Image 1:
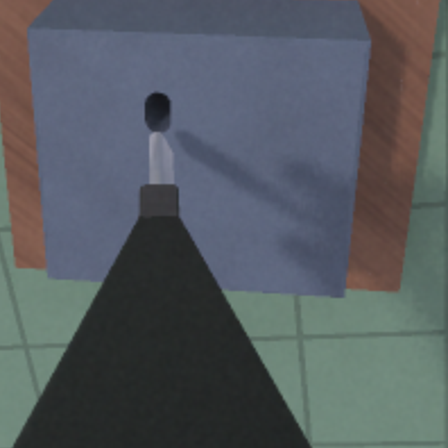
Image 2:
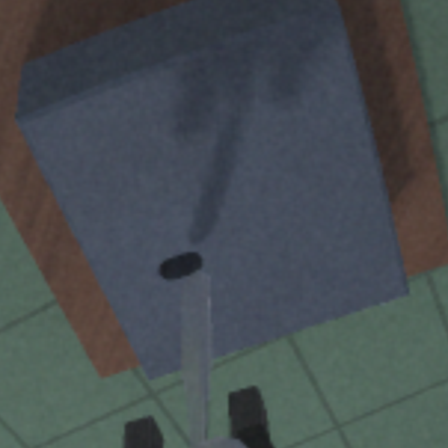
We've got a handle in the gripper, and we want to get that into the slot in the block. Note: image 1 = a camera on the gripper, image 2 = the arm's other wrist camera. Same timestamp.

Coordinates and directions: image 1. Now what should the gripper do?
Tilt the handle's rear end 7° to the left and 6° further from the camera, pivoting on its leading end. Turn it 28° clockwise, as seen from its rear end. Shift the handle 0.3 cm to the left and 0.3 cm nearer to the camera. Then push it straight in.
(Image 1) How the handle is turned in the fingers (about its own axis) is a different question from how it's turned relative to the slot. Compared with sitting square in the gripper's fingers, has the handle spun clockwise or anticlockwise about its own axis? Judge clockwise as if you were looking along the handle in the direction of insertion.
Anticlockwise
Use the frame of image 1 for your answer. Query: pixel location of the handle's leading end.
(161, 140)
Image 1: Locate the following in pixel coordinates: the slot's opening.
(158, 113)
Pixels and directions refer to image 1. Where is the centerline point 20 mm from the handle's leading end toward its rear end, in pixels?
(161, 171)
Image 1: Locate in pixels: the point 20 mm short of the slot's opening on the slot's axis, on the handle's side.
(147, 144)
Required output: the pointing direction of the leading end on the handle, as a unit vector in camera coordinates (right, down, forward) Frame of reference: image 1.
[-0.04, -0.35, 0.93]
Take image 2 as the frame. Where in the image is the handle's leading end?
(194, 277)
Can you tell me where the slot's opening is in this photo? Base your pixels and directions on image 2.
(181, 266)
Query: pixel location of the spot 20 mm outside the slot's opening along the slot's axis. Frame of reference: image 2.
(189, 309)
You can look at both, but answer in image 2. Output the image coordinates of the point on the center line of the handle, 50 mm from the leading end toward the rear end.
(197, 386)
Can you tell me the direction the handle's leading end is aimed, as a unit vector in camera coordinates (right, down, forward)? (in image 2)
[0.00, -0.62, 0.78]
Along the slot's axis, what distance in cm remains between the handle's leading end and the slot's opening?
1.0 cm
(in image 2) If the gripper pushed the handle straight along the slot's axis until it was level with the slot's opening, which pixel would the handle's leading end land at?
(190, 255)
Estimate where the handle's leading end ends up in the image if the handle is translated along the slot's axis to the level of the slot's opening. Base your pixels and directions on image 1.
(166, 124)
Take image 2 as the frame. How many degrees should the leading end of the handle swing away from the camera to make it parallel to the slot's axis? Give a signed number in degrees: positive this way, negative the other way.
-7
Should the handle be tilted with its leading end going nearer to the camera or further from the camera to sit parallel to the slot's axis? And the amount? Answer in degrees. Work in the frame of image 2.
Nearer, 7°
